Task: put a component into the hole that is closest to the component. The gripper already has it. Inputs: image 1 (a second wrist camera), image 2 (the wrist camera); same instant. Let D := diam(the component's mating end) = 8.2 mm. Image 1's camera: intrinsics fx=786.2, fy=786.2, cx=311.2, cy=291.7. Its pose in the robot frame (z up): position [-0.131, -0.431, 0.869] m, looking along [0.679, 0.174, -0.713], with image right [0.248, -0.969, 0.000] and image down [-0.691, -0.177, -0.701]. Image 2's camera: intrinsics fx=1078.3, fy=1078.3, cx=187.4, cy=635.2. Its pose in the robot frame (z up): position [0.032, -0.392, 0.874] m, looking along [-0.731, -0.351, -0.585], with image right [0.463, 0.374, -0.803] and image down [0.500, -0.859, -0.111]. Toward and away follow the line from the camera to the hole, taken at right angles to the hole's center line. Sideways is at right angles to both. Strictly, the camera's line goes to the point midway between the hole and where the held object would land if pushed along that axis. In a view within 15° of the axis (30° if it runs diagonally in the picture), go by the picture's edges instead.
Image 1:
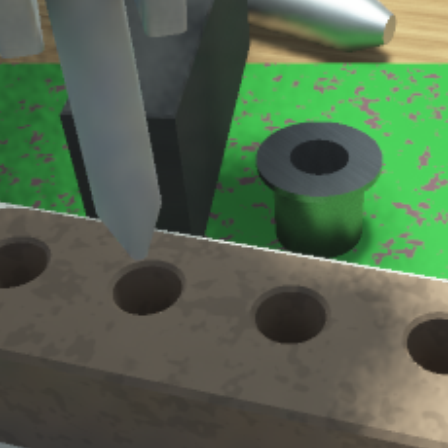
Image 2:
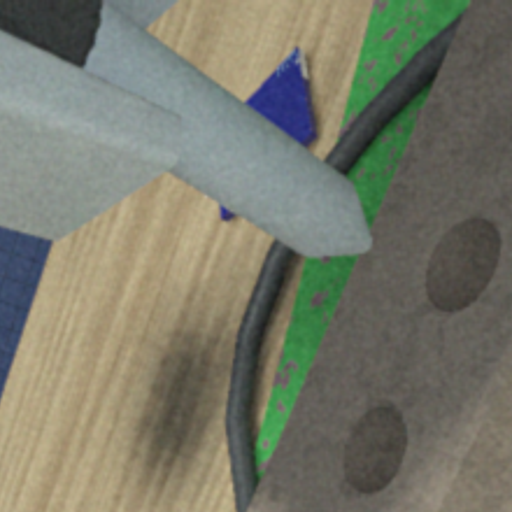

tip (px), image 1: [139, 255]
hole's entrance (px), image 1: [146, 286]
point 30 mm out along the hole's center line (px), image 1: [108, 107]
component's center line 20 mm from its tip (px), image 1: [109, 112]
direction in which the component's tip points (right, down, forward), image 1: [0.05, 0.82, 0.57]
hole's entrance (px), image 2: [457, 262]
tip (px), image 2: [364, 244]
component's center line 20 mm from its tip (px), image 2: [242, 162]
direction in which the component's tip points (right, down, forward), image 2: [0.68, 0.11, 0.73]
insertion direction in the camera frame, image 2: [0.80, 0.11, 0.58]
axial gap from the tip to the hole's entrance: 0.0098 m
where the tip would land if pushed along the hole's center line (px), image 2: [427, 273]
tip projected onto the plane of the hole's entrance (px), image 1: [150, 306]
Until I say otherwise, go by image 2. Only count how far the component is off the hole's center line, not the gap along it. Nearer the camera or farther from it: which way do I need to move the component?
Nearer the camera.
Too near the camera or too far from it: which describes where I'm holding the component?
Too far from it.
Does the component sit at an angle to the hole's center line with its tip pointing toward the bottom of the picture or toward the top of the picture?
down
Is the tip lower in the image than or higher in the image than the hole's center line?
lower
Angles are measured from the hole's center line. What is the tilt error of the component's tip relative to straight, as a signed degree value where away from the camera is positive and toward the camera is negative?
+9°
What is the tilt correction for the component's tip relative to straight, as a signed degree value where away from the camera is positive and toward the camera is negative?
-9°
